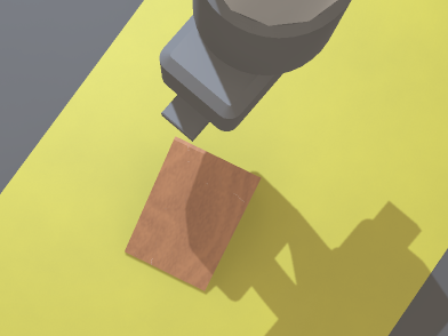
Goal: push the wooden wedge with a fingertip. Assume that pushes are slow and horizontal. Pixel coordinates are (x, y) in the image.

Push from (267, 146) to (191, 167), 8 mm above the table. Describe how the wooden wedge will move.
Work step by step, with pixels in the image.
In the image, it goes mostly left.
The center of mass is at (198, 201).
The push's line passes above the center of mass.
Pushing left, above the center of mass, turns it counterclockwise.
Answer: It slides, and turns counterclockwise by about 15° (seen from above).
